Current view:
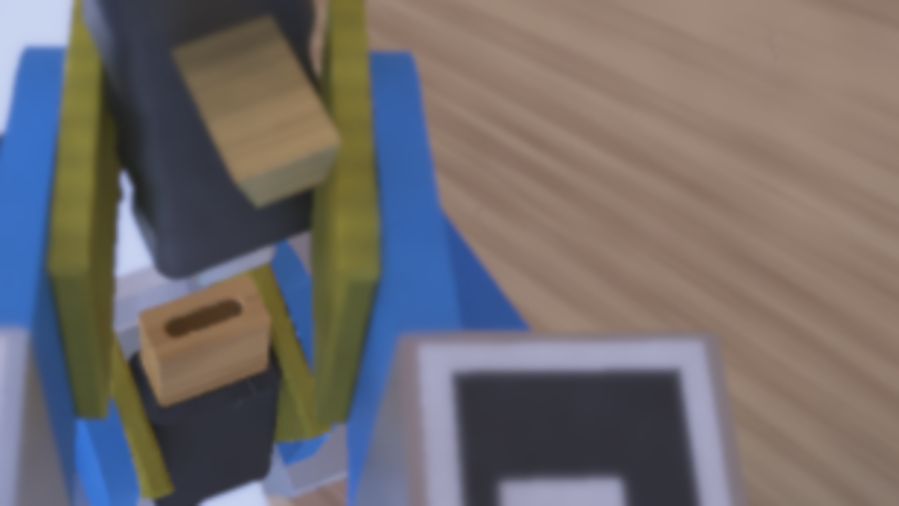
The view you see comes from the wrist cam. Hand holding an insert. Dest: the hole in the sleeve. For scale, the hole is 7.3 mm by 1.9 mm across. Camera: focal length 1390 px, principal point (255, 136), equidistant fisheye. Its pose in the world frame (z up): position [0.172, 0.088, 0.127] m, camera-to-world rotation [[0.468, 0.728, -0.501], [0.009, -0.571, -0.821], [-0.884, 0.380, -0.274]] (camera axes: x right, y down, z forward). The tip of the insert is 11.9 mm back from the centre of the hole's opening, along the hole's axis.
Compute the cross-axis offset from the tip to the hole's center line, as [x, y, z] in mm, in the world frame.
[-2.5, 0.0, 1.4]
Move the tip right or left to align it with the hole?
Left
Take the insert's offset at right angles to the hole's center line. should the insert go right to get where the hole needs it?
no
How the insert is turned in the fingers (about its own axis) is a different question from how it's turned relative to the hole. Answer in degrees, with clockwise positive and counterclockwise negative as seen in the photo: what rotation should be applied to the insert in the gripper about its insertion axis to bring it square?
+22°
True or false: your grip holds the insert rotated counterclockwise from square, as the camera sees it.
True
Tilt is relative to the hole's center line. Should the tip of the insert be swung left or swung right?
It should be swung left.
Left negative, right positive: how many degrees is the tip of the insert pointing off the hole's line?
5°
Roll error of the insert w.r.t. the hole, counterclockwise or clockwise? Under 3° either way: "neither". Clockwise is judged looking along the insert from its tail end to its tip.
neither
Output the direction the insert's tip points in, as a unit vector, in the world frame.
[0.04, -1.00, -0.05]
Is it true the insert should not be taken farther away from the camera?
No
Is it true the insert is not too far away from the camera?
Yes
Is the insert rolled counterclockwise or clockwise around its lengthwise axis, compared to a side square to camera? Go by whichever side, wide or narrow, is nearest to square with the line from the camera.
Counterclockwise
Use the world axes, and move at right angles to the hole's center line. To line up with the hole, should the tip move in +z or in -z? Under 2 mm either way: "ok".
ok
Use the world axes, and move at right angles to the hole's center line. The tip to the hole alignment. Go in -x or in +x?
-x
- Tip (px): (234, 265)
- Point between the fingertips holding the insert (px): (216, 84)
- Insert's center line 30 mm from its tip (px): (200, 23)
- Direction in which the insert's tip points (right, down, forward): [0.06, 0.58, 0.81]
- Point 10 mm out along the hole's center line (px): (204, 259)
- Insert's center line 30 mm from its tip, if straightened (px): (244, 23)
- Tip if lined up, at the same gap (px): (204, 248)
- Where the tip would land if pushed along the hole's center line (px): (231, 333)
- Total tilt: 5°
